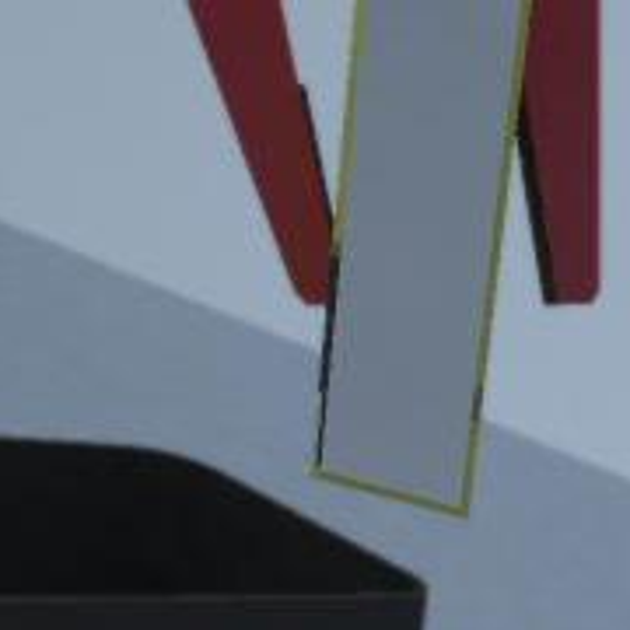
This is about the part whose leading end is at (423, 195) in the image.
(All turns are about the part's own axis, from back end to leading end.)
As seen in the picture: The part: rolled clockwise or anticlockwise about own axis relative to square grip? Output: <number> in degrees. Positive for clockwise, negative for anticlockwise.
18

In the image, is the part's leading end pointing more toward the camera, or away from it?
Toward

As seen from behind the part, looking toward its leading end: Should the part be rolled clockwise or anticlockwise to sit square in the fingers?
Clockwise
